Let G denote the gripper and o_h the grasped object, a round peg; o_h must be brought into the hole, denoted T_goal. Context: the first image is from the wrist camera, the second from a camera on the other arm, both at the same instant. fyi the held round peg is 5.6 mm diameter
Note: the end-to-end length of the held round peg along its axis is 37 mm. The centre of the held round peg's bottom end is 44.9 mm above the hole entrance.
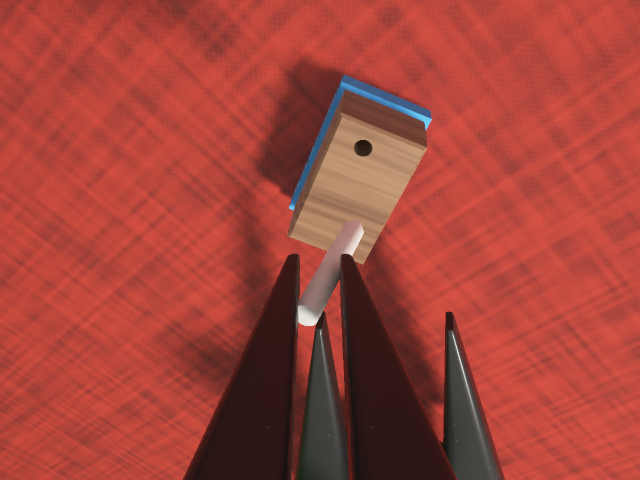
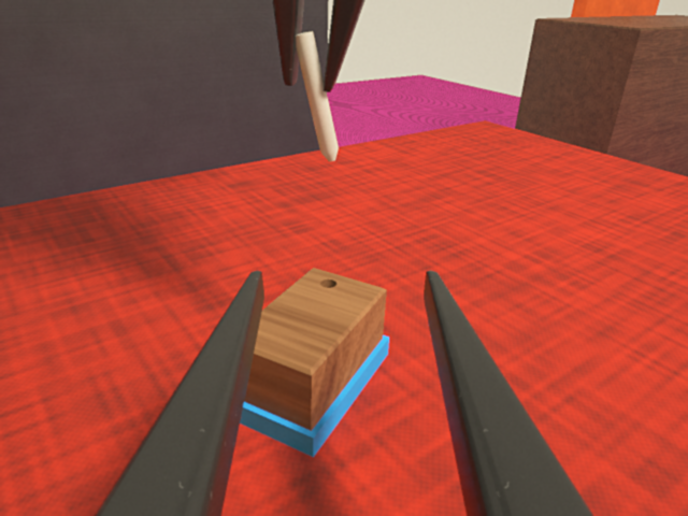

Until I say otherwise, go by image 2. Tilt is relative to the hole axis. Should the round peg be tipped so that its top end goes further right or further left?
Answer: right
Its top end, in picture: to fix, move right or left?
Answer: right
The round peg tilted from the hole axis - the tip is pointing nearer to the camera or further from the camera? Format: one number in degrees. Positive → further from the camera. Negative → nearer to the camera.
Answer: -1
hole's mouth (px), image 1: (363, 148)
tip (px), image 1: (356, 223)
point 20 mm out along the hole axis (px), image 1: (360, 177)
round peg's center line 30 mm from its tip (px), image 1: (317, 294)
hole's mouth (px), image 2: (328, 283)
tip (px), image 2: (331, 160)
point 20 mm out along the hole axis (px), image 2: (329, 232)
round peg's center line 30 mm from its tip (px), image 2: (309, 60)
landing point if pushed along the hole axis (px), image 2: (328, 283)
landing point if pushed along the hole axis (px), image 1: (363, 148)
